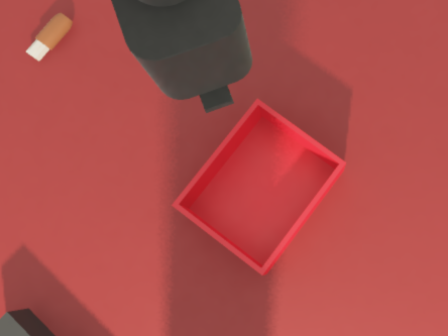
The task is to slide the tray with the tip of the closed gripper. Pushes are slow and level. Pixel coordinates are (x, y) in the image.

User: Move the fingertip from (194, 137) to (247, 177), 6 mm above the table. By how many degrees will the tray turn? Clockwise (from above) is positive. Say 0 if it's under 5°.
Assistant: 0
